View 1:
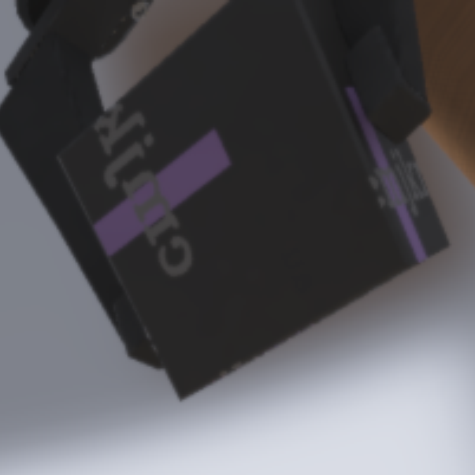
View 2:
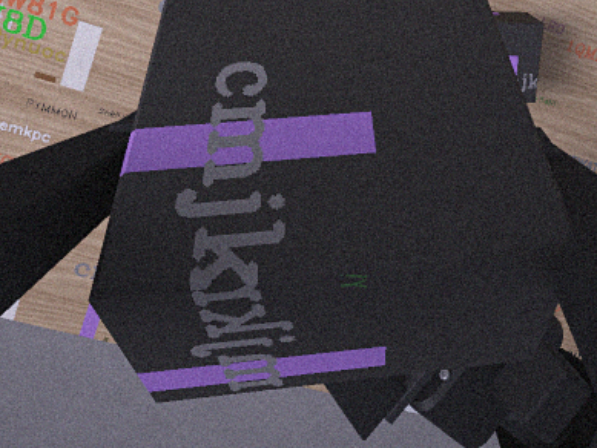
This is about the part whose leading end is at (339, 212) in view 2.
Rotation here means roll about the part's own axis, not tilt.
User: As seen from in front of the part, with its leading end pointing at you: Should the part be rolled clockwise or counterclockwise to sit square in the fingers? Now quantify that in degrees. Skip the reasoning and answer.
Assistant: counterclockwise, 10°
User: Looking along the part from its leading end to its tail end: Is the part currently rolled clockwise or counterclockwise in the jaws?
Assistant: clockwise
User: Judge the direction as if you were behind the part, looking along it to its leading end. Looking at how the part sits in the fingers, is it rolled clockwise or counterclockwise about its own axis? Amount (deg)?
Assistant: counterclockwise, 10°
